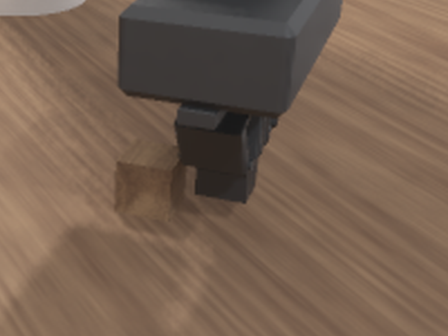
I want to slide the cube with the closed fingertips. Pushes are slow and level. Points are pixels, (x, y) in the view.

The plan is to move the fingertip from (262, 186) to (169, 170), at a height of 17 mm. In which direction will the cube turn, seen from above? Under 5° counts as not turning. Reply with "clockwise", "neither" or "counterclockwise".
neither
